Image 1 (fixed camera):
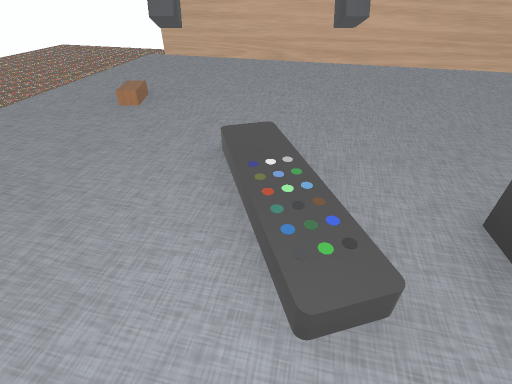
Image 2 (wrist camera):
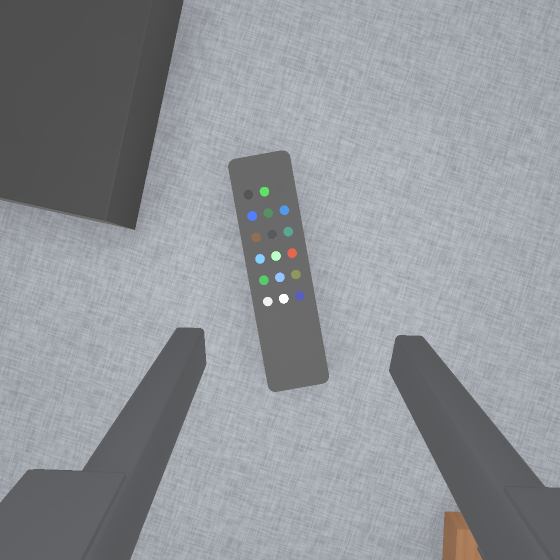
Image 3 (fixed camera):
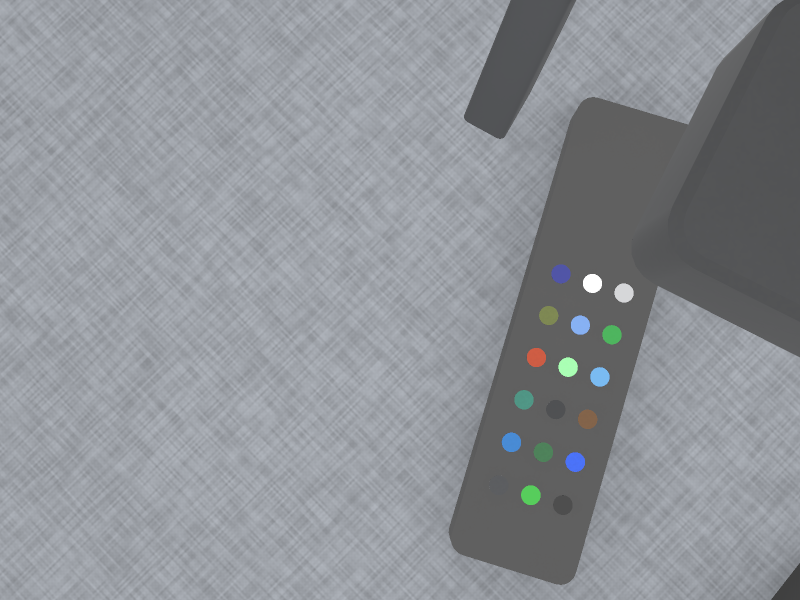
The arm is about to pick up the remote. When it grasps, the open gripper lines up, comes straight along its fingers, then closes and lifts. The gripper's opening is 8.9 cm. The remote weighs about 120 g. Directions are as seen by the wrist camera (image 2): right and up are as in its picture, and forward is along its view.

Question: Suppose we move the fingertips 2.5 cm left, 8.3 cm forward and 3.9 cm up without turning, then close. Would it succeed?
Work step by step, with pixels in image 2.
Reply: Open fingertips: (199, 271) and (317, 275)
Their height above the table: 1.3 cm
Way in: clear.
The fingers overlap it by 1.0 cm from their tips.
Width at the pads: 4.8 cm
Once gripped, the pads press on it about 5° from head-on.
Weight: about 120 g
Center of mass: (278, 272)
The pads can hold that.
Answer: Yes.

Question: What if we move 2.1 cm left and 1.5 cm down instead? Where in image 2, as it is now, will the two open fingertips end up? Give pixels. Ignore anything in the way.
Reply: (160, 379) and (347, 385)

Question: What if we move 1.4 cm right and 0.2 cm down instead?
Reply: (235, 352) and (421, 358)
